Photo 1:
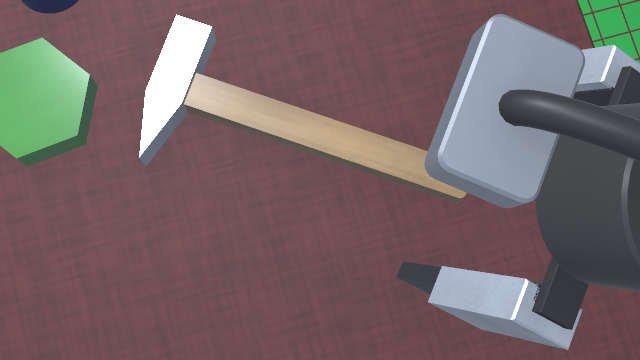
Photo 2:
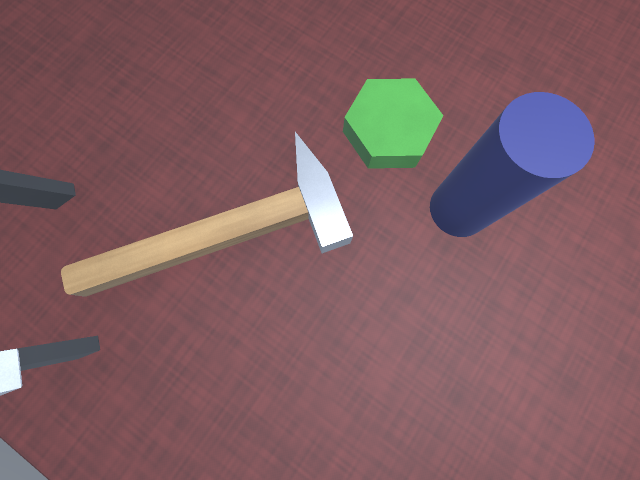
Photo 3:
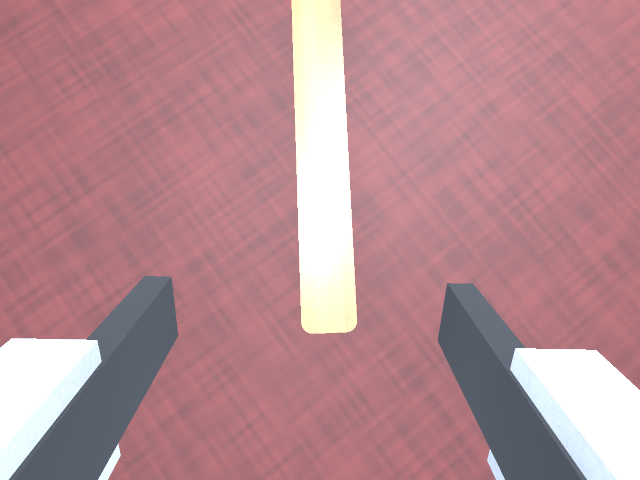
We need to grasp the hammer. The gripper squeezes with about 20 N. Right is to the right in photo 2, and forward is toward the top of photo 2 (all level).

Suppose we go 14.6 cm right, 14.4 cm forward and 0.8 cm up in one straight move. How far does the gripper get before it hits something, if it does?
About 7.2 cm
